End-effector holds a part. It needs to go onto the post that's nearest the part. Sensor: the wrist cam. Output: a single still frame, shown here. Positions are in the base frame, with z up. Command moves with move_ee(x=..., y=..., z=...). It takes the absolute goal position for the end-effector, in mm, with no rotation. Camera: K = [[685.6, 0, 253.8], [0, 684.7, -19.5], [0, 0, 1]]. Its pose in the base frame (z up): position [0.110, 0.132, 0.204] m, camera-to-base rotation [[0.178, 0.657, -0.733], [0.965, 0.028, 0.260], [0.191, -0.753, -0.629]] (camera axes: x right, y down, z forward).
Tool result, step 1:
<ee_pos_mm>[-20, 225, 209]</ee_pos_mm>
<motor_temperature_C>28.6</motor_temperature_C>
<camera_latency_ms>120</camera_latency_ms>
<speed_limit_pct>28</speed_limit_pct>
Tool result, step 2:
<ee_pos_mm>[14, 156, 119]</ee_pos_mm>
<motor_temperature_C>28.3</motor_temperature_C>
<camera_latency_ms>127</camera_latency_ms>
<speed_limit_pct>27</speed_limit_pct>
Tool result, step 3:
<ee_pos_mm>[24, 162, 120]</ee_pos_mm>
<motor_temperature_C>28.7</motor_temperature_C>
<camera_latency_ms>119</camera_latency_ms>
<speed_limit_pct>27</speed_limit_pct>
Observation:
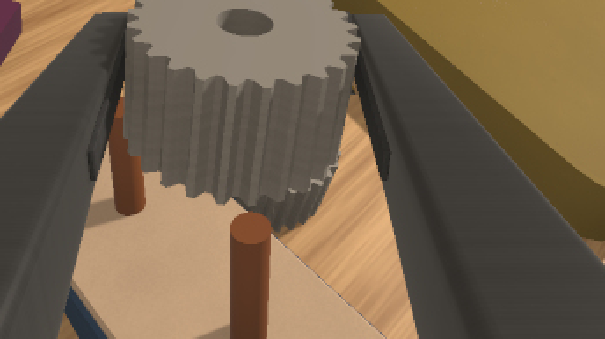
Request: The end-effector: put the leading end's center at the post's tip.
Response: move_ee(x=25, y=171, z=88)
